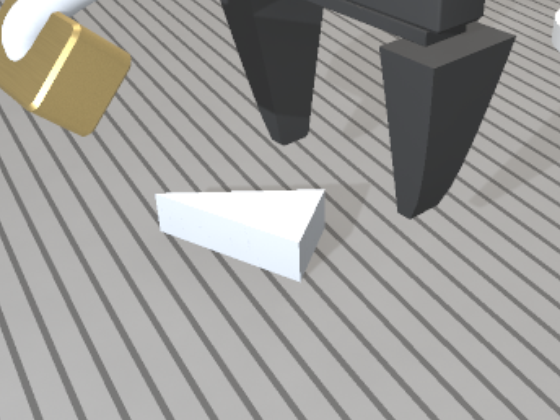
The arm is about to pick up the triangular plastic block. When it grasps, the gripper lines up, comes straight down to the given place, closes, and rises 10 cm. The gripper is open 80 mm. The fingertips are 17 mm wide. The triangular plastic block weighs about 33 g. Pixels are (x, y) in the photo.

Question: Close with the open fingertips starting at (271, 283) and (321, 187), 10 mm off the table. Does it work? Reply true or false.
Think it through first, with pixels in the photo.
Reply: Way in: clear.
The fingers overlap it by 11 mm from their tips.
Width at the pads: 44 mm
Once gripped, the pads press on it head-on.
Weight: about 33 g
Center of mass: (259, 226), 21 mm horizontally from the middle of where it's gripped
The pads can hold that.
Answer: true
